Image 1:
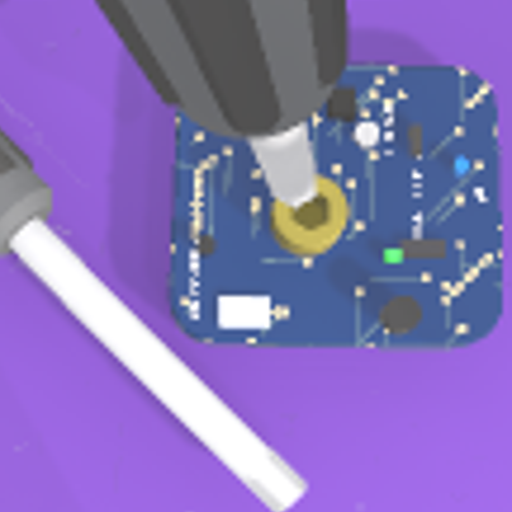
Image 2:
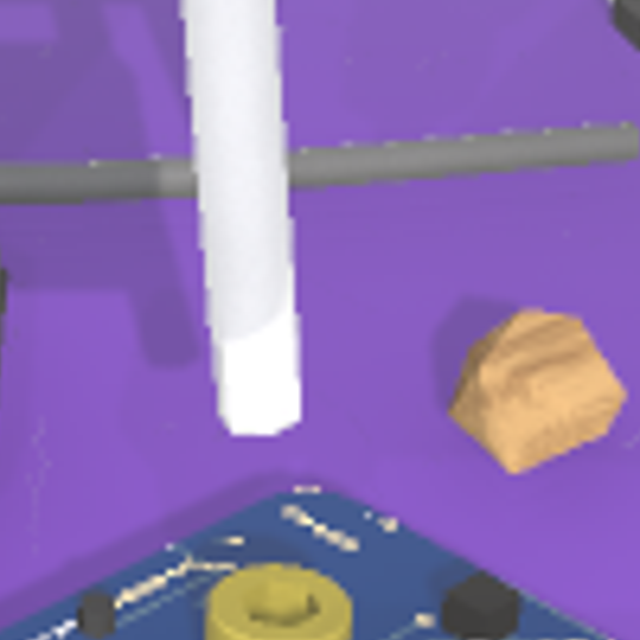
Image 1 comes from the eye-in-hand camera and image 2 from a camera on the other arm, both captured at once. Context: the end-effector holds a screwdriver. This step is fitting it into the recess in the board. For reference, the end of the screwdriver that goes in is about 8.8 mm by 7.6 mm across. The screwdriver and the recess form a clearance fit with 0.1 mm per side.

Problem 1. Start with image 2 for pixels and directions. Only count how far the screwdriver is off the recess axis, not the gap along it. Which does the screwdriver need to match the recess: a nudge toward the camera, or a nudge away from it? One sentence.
It needs a nudge toward the camera.
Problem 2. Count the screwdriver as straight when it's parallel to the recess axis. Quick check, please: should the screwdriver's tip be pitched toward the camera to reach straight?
No
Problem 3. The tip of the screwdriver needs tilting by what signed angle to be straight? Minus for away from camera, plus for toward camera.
-4°
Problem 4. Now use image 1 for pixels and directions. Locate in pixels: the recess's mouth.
(310, 209)
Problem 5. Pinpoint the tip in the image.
(294, 185)
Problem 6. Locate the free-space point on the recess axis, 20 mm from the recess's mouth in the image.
(320, 188)
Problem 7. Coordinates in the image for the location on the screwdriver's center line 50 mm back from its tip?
(273, 120)
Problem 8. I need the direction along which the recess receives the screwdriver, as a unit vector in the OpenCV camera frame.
[0.00, 0.33, 0.94]
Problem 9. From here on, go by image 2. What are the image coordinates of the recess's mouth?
(280, 603)
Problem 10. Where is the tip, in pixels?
(260, 420)
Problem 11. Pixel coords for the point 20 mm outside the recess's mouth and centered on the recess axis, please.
(292, 440)
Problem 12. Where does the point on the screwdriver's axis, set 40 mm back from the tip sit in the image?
(232, 48)
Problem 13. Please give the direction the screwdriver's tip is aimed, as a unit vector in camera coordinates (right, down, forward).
[0.08, 0.91, 0.40]
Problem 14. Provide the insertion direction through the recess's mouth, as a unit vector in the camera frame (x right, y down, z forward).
[-0.05, 0.88, 0.47]
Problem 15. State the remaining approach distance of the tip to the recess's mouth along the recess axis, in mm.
20.1 mm
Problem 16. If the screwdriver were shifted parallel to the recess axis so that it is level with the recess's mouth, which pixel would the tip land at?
(249, 582)
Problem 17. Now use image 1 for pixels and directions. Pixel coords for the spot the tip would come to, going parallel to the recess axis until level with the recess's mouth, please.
(287, 208)
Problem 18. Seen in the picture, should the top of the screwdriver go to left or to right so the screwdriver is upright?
right
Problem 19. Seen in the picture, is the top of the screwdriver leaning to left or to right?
left
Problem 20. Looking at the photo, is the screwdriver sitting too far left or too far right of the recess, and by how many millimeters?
Too far left, 4.8 mm
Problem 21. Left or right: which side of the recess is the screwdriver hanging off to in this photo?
left
